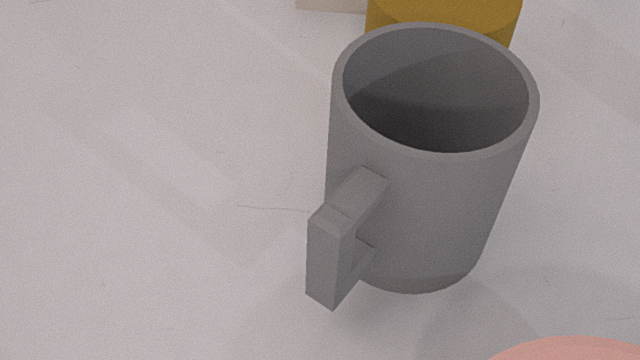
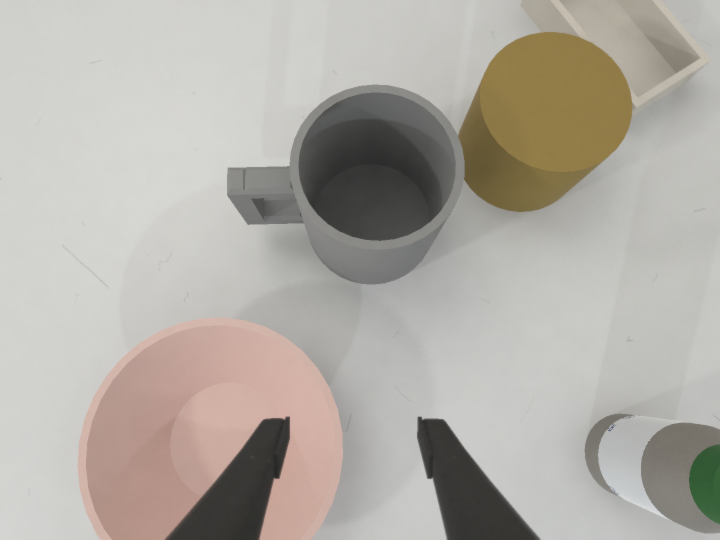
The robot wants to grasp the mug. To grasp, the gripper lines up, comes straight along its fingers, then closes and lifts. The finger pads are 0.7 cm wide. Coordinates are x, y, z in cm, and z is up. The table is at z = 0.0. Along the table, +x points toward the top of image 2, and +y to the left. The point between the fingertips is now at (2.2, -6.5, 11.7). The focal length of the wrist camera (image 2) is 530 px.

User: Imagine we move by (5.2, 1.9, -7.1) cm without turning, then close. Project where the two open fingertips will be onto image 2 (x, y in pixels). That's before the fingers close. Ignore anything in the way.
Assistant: (269, 286) and (352, 286)

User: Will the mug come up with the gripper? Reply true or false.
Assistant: false

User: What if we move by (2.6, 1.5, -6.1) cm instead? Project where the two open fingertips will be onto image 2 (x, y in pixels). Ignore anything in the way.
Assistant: (271, 345) and (360, 345)

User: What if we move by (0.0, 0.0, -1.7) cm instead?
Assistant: (296, 421) and (410, 422)
